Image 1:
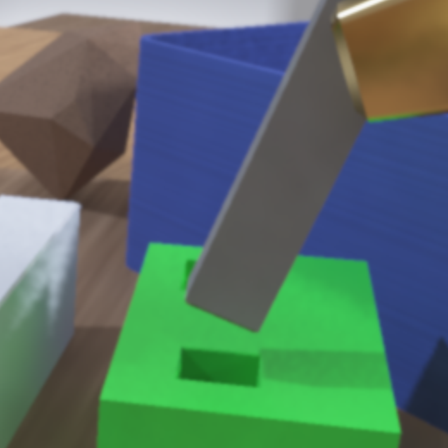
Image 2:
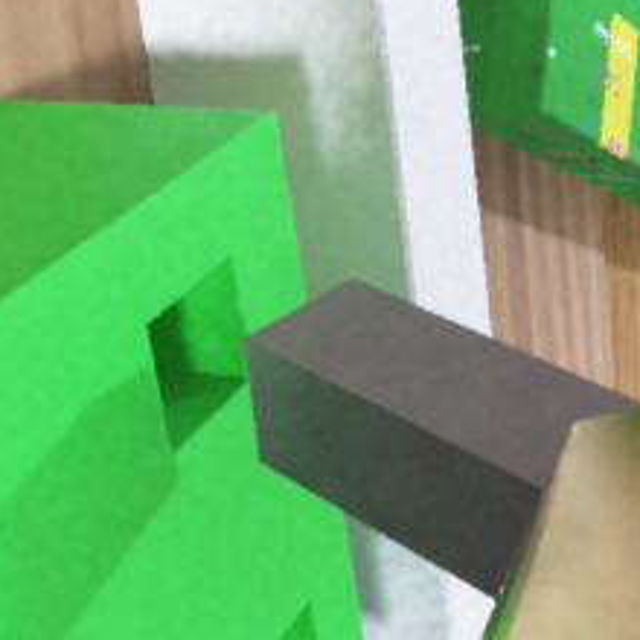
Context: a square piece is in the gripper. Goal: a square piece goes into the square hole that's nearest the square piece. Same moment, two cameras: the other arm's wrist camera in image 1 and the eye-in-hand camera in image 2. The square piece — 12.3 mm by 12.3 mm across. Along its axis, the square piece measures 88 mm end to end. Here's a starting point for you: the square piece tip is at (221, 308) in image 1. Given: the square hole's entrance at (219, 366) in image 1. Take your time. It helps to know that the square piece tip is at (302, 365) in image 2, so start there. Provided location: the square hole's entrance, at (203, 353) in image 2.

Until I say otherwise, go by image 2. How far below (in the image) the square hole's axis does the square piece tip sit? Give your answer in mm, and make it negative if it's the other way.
0.0

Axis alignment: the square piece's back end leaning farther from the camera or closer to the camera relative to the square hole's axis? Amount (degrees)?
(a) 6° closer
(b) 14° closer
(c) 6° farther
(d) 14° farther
b

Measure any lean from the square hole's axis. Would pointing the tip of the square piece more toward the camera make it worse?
No

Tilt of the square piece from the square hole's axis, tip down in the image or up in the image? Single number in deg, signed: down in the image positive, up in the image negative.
-14

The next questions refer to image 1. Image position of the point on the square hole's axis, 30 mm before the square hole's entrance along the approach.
(238, 185)

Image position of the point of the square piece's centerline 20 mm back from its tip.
(276, 193)

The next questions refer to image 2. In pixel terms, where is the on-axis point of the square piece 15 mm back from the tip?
(422, 426)

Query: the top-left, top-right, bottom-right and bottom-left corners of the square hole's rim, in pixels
(147, 325), (230, 257), (253, 378), (174, 455)

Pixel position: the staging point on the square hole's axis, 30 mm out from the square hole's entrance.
(507, 389)

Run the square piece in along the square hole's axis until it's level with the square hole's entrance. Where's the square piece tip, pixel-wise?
(208, 354)

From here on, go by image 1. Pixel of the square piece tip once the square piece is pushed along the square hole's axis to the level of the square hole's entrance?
(215, 364)
